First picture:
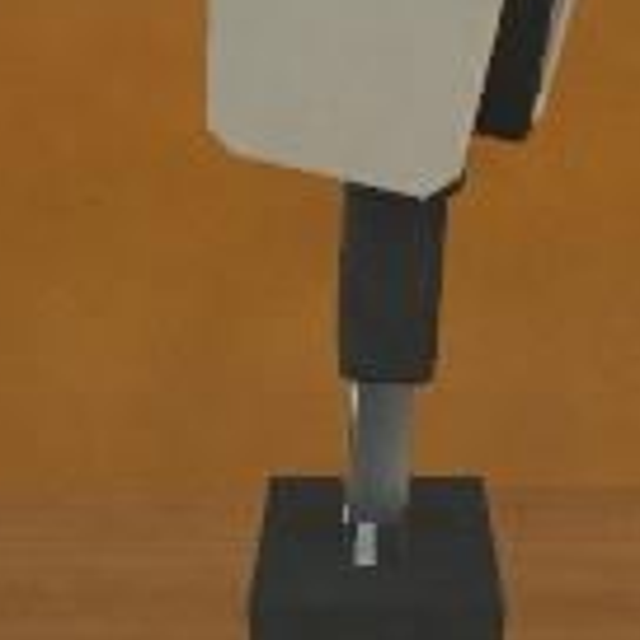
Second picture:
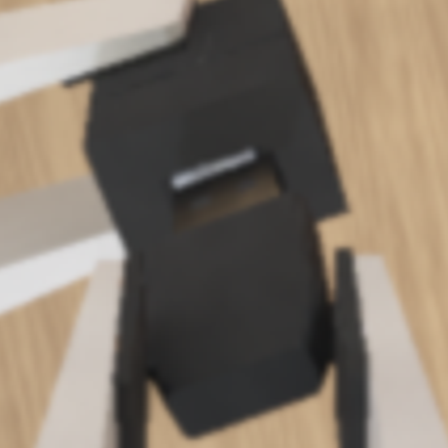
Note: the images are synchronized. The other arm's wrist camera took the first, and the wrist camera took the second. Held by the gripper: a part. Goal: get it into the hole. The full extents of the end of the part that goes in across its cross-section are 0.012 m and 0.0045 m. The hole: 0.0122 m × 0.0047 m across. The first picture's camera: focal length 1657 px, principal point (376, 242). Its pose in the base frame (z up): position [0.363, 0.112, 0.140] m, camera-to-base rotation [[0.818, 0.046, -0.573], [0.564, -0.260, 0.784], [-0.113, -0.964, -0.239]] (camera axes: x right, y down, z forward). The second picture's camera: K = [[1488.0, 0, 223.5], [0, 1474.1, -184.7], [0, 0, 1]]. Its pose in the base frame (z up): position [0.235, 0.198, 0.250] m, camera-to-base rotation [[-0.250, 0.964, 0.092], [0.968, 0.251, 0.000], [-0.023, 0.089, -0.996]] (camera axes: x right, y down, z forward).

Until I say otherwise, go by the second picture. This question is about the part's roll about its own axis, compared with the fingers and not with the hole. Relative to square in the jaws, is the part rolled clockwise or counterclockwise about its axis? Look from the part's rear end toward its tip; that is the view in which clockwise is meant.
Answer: Counterclockwise

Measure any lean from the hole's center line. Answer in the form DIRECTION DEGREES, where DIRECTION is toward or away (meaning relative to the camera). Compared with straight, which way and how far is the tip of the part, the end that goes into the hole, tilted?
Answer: toward 4

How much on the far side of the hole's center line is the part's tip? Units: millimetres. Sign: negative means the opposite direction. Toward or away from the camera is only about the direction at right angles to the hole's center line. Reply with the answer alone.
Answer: -0.6

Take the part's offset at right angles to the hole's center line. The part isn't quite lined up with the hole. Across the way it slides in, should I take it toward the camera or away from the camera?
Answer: away

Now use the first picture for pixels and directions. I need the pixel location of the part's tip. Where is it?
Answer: (373, 493)

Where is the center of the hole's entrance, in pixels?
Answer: (376, 533)

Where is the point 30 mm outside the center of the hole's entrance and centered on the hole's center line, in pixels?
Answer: (376, 157)

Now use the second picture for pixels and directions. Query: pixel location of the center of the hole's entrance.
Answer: (217, 180)

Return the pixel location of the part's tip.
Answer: (229, 185)

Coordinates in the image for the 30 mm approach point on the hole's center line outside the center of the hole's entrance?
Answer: (228, 318)

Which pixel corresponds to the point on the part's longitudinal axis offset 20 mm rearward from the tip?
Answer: (236, 285)

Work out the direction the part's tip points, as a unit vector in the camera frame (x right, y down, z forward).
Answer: [-0.03, -0.25, 0.97]

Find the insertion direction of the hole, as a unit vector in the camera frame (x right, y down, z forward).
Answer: [-0.04, -0.19, 0.98]

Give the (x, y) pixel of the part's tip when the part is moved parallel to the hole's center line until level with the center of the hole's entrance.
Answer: (228, 174)

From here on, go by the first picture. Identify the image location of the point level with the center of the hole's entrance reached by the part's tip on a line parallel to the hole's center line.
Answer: (373, 526)
